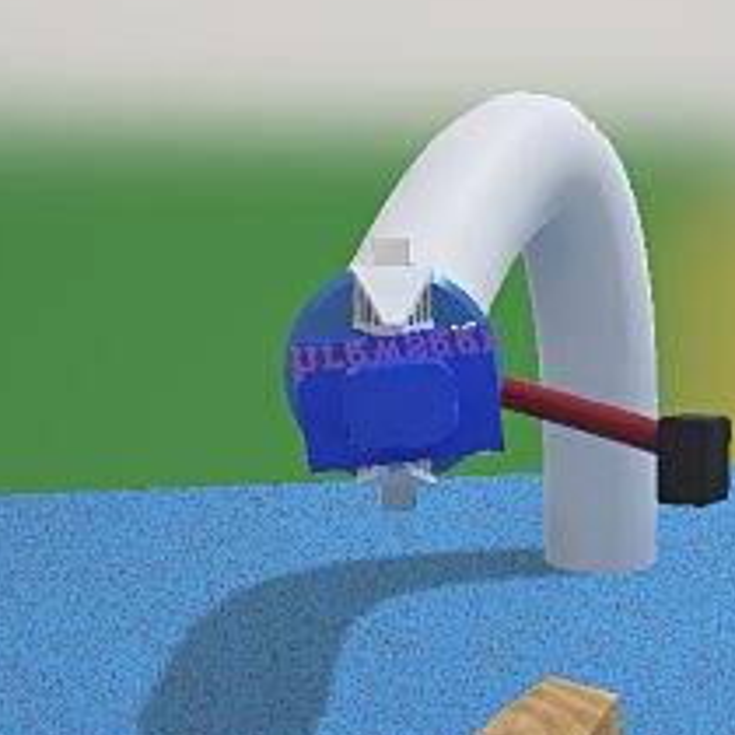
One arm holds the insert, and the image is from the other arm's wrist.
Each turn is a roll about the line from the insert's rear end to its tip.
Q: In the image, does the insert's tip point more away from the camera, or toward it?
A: toward

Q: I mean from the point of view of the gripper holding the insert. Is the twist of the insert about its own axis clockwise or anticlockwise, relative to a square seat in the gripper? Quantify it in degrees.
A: 6 degrees clockwise
